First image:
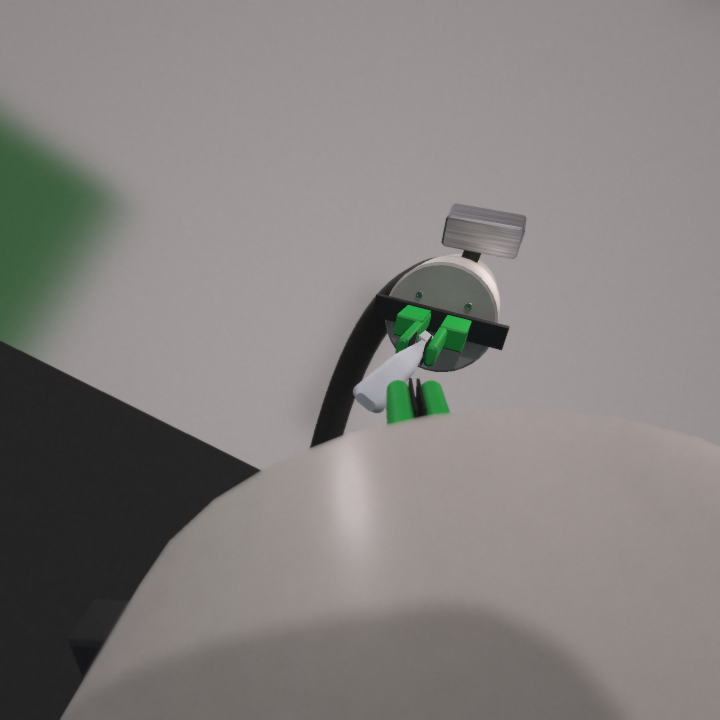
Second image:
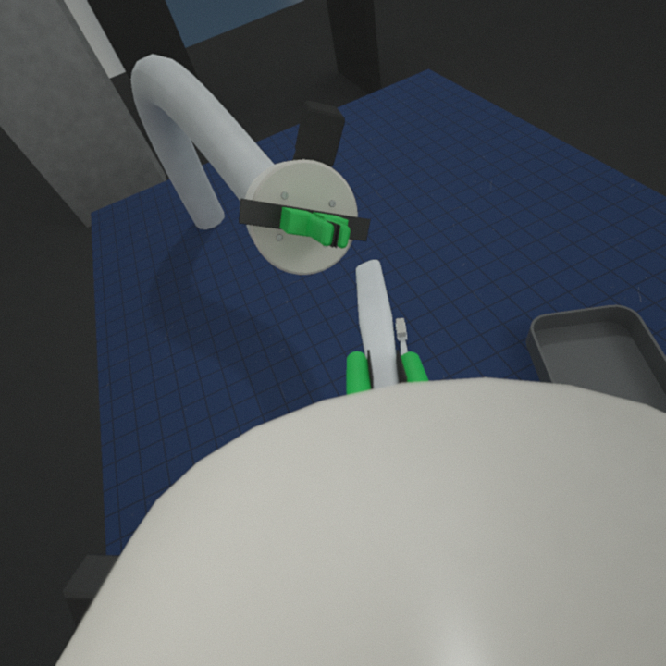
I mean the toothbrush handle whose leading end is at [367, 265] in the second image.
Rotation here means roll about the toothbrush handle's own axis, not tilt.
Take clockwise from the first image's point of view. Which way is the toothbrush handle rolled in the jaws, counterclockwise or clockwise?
Clockwise
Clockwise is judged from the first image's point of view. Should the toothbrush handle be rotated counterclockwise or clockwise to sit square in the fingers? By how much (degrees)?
Counterclockwise, 23°
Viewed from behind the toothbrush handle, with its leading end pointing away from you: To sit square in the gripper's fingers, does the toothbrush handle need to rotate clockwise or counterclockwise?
Clockwise
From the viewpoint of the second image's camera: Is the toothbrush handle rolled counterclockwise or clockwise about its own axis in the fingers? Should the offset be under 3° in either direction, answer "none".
Counterclockwise
